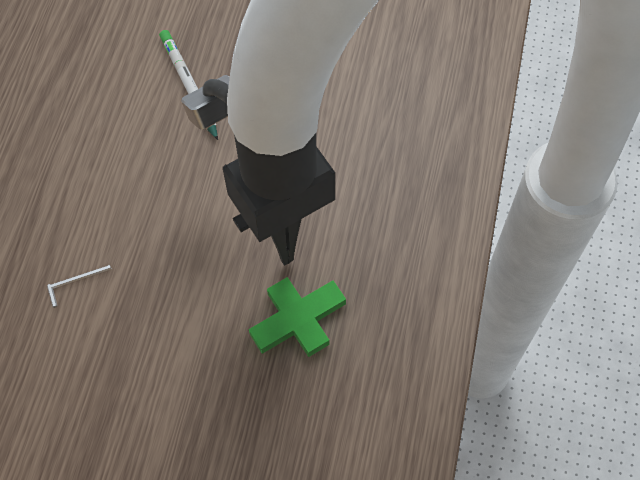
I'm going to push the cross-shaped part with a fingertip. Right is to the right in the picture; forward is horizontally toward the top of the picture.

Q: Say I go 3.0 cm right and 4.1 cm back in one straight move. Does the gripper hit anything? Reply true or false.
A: true
